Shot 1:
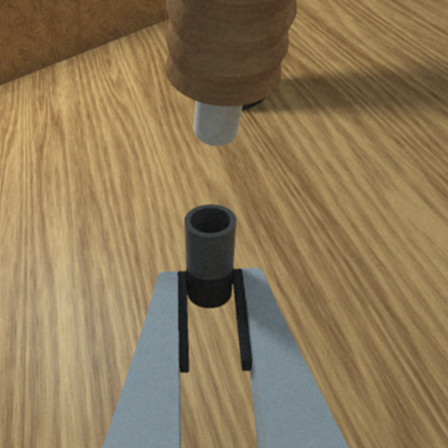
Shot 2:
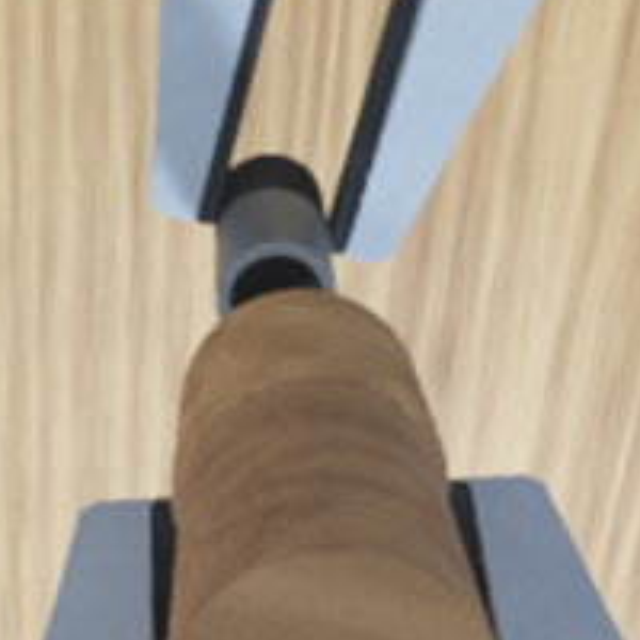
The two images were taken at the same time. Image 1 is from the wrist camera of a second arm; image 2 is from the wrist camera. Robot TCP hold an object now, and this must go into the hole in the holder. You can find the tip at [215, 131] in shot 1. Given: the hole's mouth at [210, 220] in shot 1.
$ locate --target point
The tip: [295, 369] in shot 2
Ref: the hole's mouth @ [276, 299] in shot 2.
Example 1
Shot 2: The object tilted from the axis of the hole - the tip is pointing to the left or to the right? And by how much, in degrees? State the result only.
0°
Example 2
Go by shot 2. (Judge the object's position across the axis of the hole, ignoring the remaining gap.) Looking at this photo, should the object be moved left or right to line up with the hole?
It should be moved left.
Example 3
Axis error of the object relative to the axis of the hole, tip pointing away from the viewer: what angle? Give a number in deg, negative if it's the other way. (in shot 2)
12
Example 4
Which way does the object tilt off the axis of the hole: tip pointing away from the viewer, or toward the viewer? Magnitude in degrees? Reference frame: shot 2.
12° away
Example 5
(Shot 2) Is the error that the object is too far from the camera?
No
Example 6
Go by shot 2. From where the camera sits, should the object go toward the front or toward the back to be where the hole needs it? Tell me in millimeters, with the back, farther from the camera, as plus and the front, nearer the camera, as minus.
+4.3 mm
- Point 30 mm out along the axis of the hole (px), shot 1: [211, 83]
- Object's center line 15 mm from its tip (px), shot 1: [225, 50]
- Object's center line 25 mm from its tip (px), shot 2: [306, 462]
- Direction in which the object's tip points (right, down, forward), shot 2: [0.04, -0.42, 0.91]
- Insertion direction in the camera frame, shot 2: [0.02, -0.59, 0.80]
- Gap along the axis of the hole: 23.3 mm
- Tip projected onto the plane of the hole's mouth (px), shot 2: [283, 255]
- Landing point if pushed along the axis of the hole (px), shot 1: [213, 232]
